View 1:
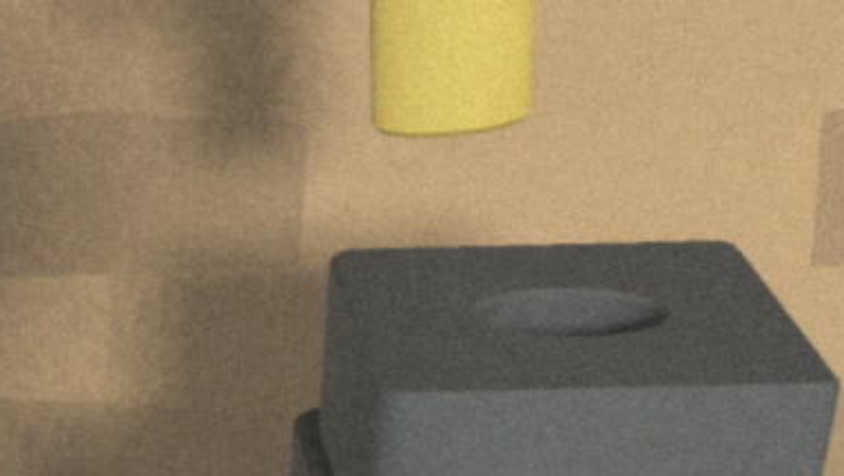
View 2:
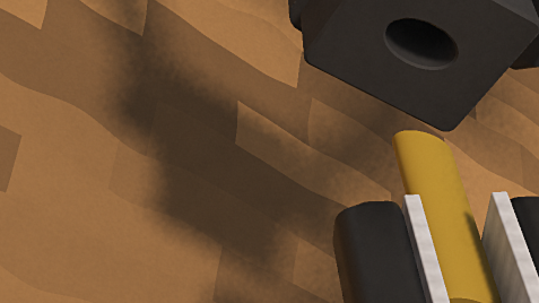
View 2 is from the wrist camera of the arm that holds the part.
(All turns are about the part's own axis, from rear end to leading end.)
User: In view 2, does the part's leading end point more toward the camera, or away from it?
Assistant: Away

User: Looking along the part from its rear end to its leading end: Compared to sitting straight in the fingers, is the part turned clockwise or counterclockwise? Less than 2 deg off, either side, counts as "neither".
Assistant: Clockwise

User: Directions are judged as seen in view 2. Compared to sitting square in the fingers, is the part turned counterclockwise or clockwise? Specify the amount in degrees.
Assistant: Clockwise, 29.8 deg

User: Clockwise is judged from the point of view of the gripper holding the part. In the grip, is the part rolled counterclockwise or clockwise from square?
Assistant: Clockwise

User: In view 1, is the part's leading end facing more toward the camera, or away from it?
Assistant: Away
